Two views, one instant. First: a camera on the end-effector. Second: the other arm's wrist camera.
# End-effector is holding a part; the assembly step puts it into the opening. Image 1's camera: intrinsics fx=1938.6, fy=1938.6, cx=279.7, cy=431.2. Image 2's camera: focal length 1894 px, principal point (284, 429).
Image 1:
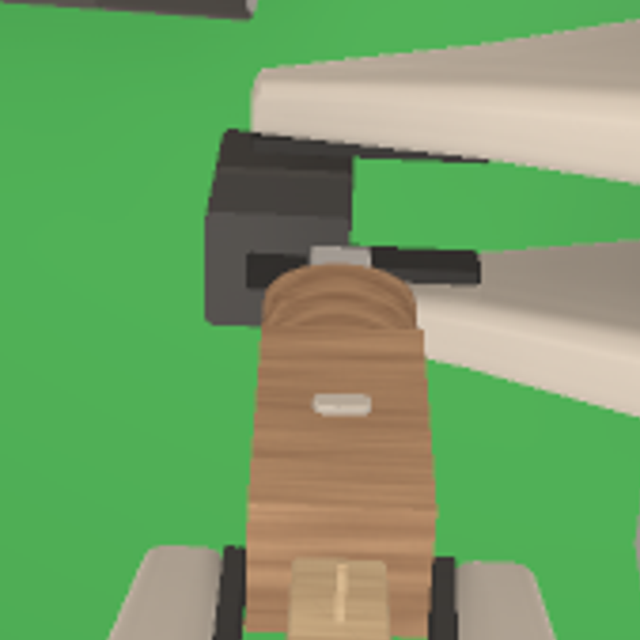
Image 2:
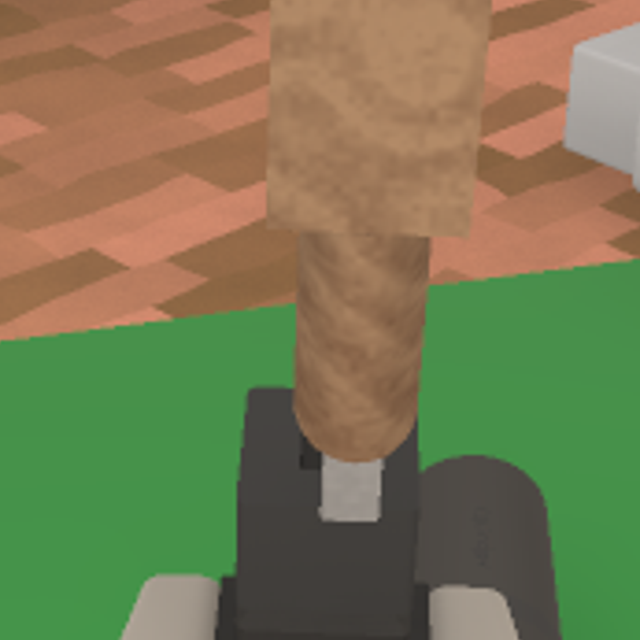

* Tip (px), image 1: (340, 263)
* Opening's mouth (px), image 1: (276, 272)
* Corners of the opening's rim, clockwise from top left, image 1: (246, 252), (307, 255), (305, 292), (245, 289)
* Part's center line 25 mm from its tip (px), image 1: (339, 383)
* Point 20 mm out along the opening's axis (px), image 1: (264, 366)
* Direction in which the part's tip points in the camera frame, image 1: [0.03, -0.51, 0.86]
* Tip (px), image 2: (349, 495)
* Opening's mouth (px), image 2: (330, 446)
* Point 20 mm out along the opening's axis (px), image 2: (340, 203)
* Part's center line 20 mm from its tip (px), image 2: (364, 250)
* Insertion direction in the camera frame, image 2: [-0.02, 0.82, 0.57]
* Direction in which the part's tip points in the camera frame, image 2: [-0.02, 0.80, 0.60]
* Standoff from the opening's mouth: 0 mm
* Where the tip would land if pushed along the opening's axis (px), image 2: (349, 500)
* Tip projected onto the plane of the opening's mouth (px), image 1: (340, 262)
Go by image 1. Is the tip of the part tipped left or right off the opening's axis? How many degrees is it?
1.5° left
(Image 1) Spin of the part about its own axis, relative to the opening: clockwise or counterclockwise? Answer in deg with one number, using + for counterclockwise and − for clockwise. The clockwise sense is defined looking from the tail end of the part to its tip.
0.0
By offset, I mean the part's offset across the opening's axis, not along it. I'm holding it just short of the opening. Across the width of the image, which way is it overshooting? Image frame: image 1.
To the right.
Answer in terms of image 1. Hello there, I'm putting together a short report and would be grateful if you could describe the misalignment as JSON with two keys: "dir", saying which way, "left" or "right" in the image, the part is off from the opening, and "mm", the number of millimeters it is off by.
{"dir": "right", "mm": 6}
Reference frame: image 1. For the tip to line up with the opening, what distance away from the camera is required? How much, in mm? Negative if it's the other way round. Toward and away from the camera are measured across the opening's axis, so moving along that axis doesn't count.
2
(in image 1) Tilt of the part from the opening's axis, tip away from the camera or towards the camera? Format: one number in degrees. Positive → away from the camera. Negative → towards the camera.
0.5
